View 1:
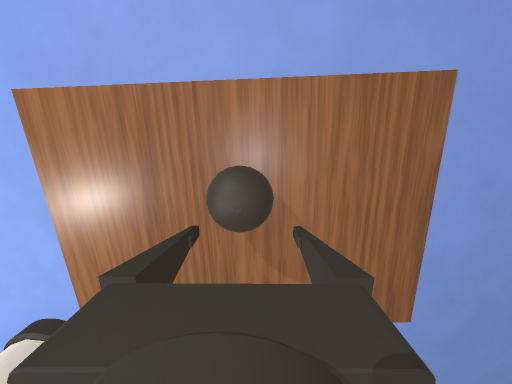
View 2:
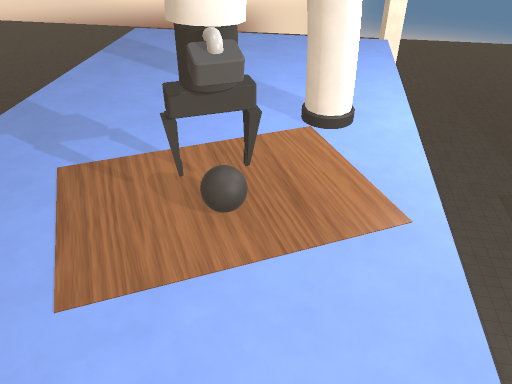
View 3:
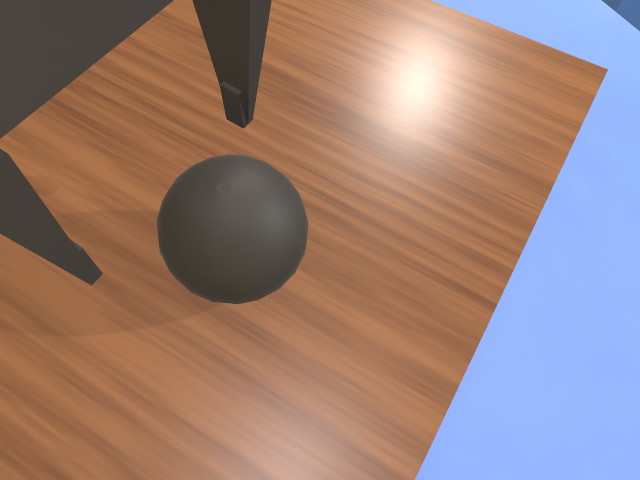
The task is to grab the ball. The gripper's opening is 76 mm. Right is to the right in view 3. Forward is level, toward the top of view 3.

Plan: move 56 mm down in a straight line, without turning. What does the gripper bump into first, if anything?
The table
